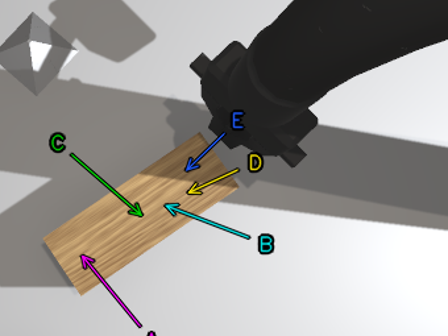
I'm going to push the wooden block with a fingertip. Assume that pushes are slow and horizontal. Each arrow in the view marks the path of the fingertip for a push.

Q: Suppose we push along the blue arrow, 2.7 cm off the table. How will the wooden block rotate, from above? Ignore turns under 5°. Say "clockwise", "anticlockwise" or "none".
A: none
